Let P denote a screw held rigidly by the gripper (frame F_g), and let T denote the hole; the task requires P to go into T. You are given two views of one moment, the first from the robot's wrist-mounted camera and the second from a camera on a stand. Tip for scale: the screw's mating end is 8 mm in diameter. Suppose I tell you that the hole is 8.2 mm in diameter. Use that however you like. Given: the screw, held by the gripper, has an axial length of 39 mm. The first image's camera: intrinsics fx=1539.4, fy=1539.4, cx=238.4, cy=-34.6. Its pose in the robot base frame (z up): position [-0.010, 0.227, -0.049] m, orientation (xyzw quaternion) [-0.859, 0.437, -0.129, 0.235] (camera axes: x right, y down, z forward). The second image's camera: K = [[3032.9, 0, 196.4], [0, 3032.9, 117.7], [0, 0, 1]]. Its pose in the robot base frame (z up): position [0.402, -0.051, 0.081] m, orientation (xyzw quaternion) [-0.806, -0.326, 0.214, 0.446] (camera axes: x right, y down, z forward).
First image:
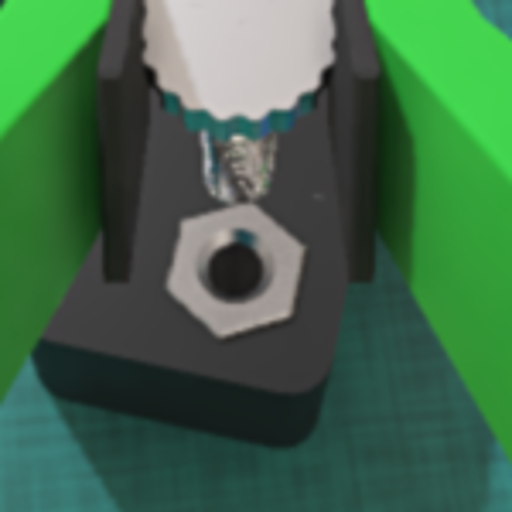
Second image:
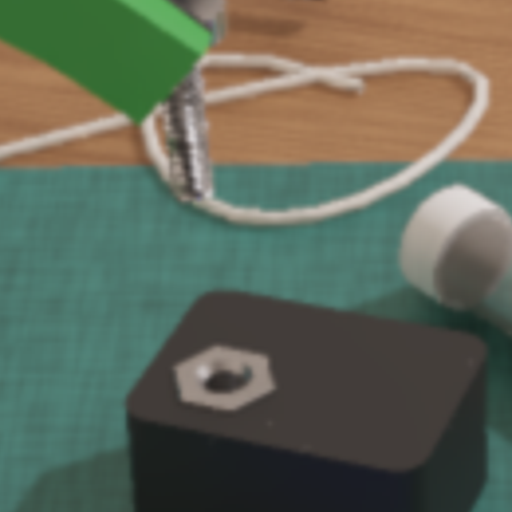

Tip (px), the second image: [192, 191]
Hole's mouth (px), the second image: [223, 376]
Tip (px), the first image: [238, 175]
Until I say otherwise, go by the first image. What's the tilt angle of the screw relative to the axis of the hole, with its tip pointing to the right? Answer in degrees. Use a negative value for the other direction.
+1
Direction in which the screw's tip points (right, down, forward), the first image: [0.00, 0.48, 0.88]
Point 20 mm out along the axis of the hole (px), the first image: [238, 212]
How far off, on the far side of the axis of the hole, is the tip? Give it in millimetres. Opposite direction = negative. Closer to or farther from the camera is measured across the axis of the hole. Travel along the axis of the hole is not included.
-4
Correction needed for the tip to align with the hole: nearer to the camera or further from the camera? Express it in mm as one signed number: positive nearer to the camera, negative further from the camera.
-4
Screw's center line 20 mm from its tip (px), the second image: [182, 97]
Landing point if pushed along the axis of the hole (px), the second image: [203, 374]
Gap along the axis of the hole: 41 mm
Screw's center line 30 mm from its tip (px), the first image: [238, 67]
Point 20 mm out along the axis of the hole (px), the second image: [218, 289]
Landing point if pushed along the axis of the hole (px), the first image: [233, 292]
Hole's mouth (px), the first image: [235, 265]
